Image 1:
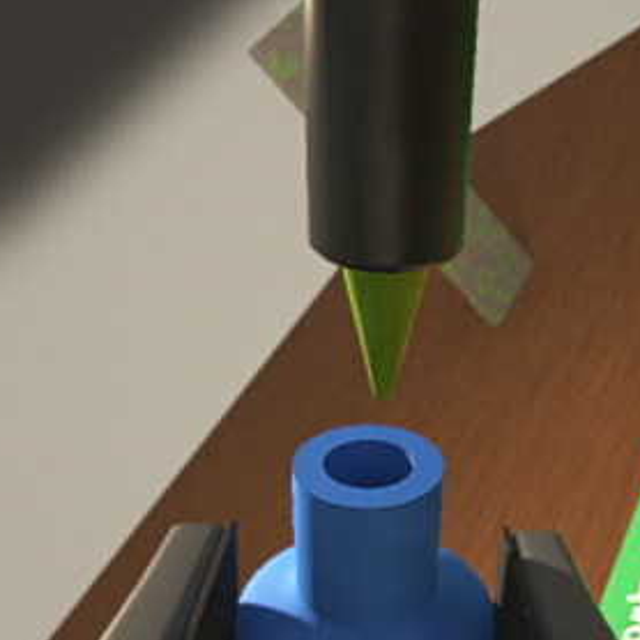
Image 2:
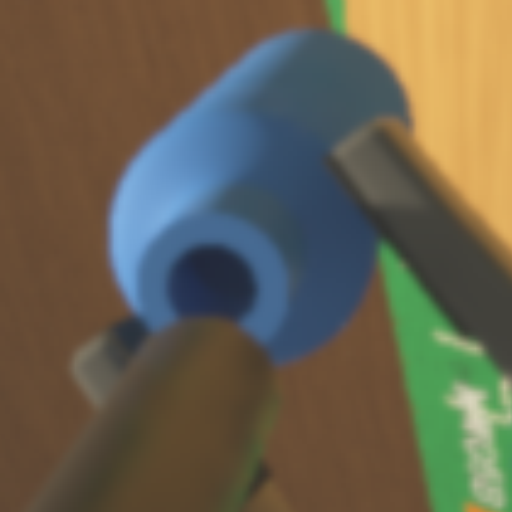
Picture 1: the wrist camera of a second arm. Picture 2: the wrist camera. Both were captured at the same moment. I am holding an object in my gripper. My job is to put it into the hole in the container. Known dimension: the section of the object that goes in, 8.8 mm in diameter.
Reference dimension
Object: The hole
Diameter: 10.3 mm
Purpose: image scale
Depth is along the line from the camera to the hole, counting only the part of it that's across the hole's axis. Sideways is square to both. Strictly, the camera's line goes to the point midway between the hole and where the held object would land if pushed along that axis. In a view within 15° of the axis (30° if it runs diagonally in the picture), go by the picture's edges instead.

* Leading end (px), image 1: [382, 395]
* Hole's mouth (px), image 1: [368, 463]
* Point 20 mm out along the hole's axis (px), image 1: [370, 296]
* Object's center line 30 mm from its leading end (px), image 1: [389, 86]
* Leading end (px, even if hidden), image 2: [231, 340]
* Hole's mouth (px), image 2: [211, 288]
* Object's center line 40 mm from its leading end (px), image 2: [156, 479]
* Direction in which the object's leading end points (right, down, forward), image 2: [0.22, -0.26, 0.94]
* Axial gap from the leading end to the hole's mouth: 11 mm
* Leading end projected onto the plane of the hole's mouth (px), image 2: [247, 311]
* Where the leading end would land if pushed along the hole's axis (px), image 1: [381, 485]
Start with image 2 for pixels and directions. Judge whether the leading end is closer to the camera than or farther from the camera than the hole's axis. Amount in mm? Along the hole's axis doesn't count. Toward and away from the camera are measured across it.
0 mm
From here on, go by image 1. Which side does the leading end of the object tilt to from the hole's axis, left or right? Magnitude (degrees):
0°
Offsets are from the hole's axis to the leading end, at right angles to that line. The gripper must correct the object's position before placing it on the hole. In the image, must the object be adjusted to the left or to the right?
To the left
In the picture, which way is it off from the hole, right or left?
right
